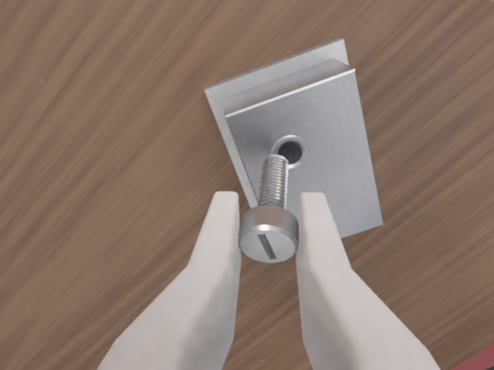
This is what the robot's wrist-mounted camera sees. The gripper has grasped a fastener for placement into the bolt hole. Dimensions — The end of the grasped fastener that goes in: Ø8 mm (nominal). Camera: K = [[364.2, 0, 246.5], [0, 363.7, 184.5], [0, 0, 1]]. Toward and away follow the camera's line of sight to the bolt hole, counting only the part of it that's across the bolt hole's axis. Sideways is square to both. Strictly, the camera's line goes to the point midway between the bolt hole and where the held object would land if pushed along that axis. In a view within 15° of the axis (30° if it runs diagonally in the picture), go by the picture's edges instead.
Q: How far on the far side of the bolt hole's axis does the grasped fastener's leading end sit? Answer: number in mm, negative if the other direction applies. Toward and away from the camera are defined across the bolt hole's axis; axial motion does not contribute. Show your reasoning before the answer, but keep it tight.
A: Tip at (275, 163), bolt hole at (290, 154)
Gap along the axis ≈ 7.7 mm
Pushed straight in, it lands at (271, 153)
Its miss has a component of 8.4 px towards the camera
Scale that way ≈ 2.77 px/mm
Offset = 8.4 / 2.77 = 3.0 mm
Answer: -3.0

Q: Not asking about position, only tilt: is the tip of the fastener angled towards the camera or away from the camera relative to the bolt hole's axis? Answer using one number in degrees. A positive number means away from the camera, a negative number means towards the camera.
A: -11

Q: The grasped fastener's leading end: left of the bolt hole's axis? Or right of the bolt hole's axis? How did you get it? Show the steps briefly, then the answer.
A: Tip at (275, 163), bolt hole at (290, 154)
Gap along the axis ≈ 7.7 mm
Pushed straight in, it lands at (271, 153)
Its miss has a component of 16.7 px left
Scale that way ≈ 3.09 px/mm
Offset = 16.7 / 3.09 = 5.4 mm
Answer: Left
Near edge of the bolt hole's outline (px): (285, 143)
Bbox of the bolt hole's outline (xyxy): [278, 142, 302, 165]
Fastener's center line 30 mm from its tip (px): (267, 243)
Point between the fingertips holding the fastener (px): (268, 230)
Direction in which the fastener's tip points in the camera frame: [0.12, -0.70, 0.70]
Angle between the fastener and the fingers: 14 deg
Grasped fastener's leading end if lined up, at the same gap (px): (295, 164)
